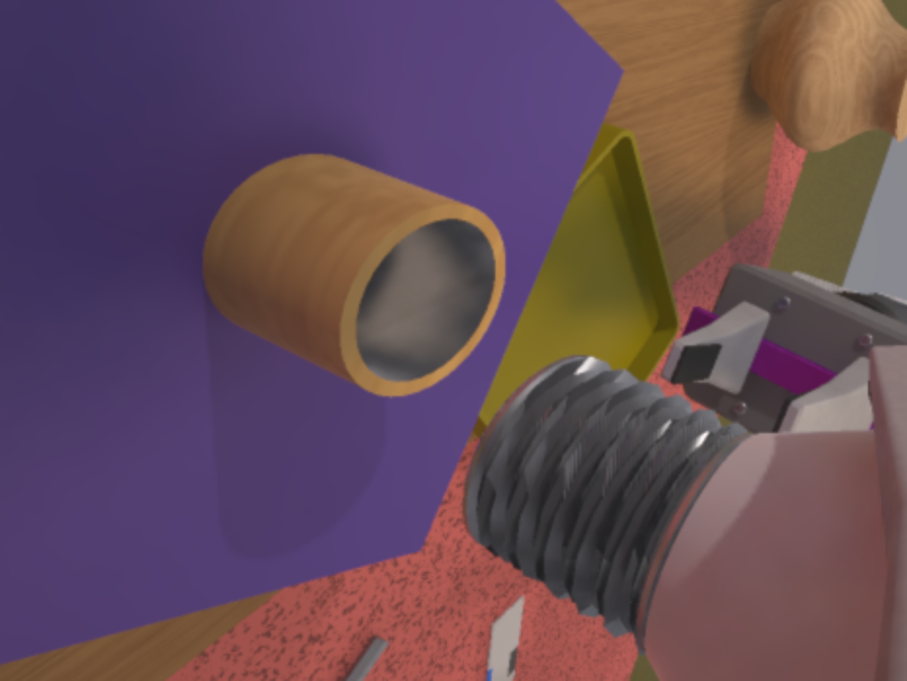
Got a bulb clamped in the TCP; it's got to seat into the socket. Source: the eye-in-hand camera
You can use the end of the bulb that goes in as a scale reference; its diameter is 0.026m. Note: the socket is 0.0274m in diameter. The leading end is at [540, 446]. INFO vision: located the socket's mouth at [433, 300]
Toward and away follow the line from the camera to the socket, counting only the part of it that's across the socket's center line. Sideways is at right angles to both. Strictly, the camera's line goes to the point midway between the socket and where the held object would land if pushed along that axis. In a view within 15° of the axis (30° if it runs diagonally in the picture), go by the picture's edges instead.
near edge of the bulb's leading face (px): [486, 428]
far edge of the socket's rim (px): [479, 325]
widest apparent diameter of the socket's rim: 180 px
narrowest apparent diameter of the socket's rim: 117 px
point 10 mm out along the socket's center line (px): [481, 321]
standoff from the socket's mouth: 0.0354 m
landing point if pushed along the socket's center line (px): [336, 347]
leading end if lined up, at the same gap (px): [618, 381]

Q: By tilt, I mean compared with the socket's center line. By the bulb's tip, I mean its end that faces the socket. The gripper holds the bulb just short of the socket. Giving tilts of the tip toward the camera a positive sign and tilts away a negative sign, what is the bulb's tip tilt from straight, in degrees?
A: -4°

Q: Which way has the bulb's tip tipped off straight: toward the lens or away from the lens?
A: Away from the lens, by 4°.

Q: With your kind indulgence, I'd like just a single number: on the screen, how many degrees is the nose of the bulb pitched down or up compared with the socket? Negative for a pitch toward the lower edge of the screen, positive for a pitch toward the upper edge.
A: +2°

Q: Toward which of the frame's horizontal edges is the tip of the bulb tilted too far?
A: Toward the top edge

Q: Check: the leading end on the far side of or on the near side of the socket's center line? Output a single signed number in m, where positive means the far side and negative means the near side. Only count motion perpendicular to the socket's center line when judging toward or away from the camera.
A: -0.0119
